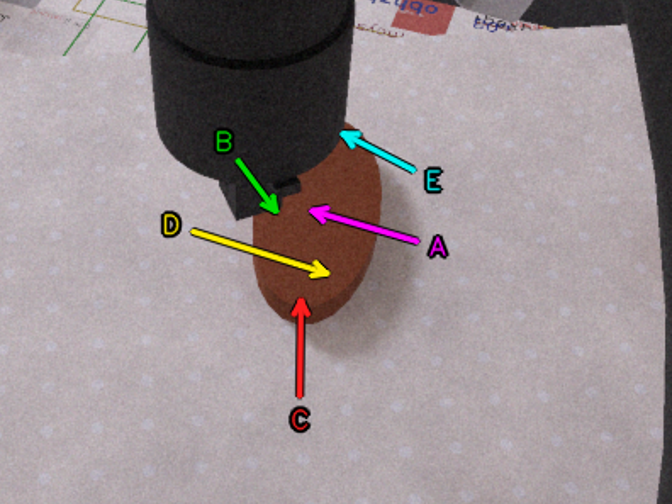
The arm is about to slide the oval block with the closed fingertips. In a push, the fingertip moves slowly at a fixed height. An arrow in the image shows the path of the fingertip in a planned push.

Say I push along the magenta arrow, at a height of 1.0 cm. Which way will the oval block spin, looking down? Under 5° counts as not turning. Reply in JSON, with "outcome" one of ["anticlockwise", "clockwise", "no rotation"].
{"outcome": "no rotation"}
